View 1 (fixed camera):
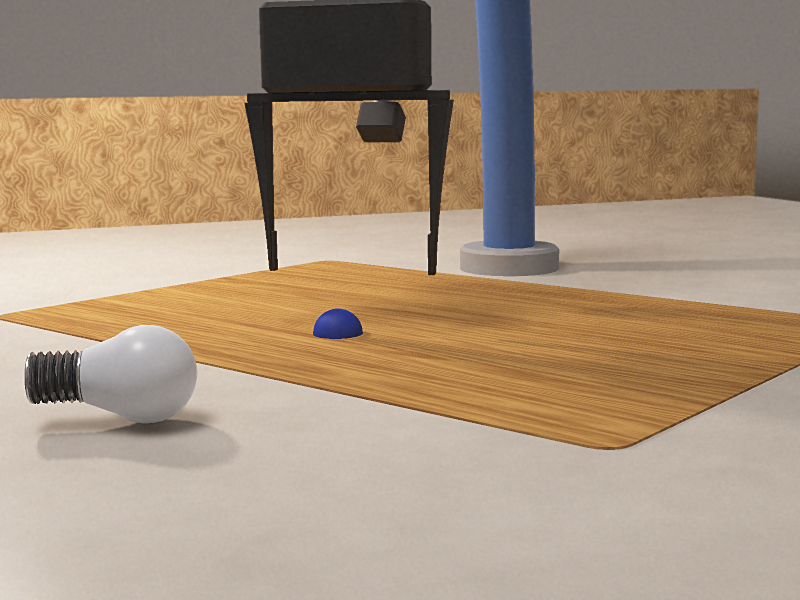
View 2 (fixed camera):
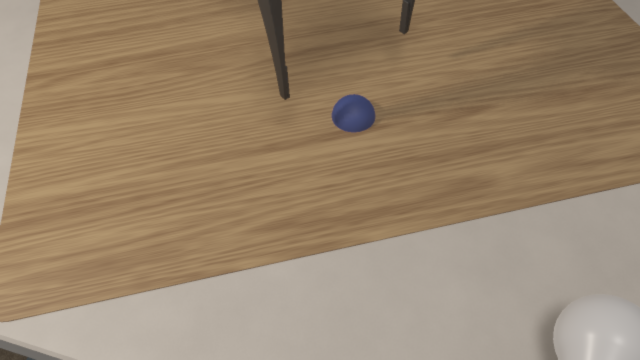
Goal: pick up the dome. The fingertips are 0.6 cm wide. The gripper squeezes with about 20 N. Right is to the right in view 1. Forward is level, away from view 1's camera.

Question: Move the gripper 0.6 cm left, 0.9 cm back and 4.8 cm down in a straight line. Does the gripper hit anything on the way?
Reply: Yes.
